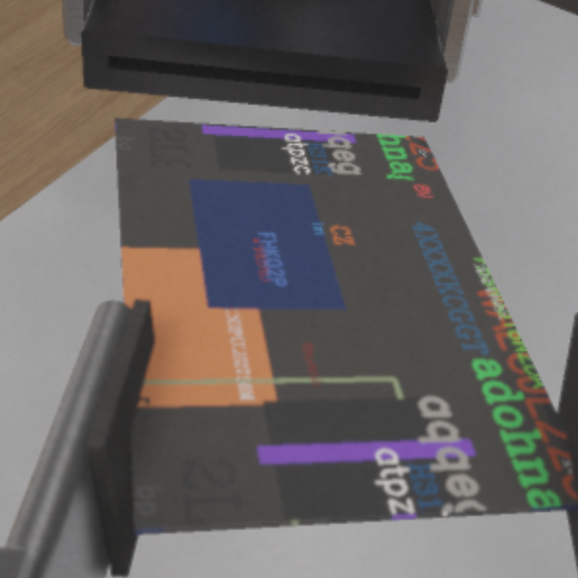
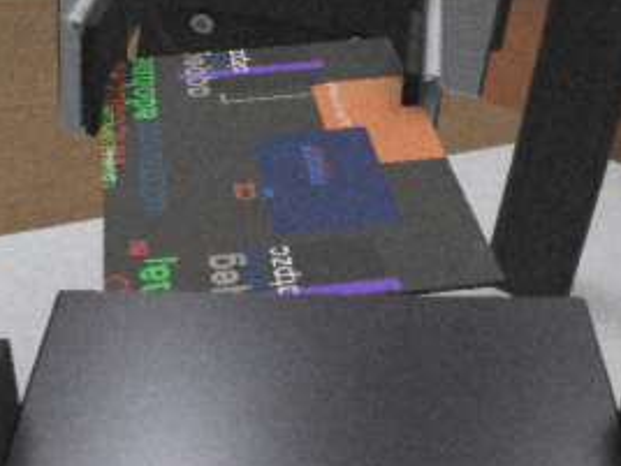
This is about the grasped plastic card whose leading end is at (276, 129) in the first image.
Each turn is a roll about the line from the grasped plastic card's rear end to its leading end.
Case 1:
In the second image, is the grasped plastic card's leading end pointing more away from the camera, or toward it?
Toward
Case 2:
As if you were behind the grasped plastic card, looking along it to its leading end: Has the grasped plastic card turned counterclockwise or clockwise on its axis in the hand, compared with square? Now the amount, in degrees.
Clockwise, 9 degrees
